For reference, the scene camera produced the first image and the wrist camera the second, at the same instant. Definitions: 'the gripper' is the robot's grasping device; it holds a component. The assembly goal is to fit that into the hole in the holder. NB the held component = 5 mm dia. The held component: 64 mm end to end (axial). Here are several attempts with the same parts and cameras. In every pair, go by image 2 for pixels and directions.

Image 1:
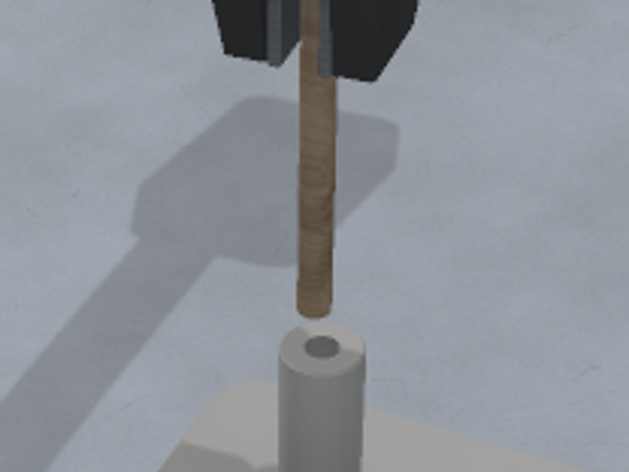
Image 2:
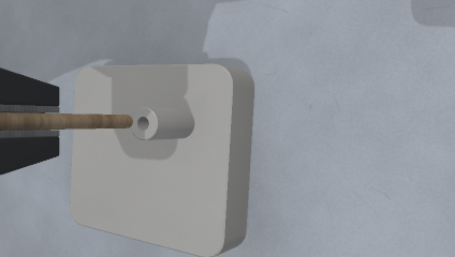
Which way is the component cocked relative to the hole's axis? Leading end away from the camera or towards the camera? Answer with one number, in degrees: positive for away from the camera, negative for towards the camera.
0
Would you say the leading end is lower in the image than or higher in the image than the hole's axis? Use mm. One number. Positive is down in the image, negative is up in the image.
-0.8
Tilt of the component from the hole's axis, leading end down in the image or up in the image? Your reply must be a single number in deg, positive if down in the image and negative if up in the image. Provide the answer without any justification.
0
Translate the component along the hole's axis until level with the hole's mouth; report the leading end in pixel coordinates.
[139, 121]

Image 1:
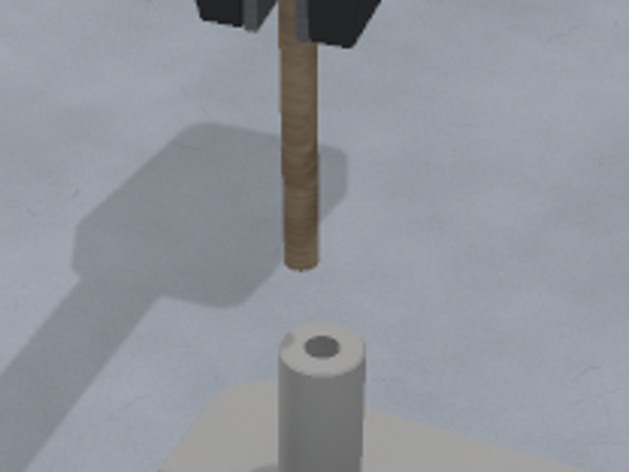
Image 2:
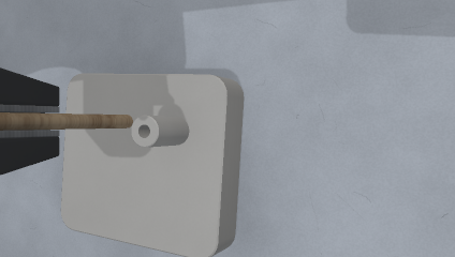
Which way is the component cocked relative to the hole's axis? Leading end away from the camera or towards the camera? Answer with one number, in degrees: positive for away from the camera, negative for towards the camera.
-5
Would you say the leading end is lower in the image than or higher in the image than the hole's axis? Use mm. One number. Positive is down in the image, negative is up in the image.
-3.8
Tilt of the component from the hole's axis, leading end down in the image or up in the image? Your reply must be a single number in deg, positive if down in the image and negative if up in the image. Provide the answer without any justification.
0
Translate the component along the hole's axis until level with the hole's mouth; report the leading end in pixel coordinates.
[146, 121]
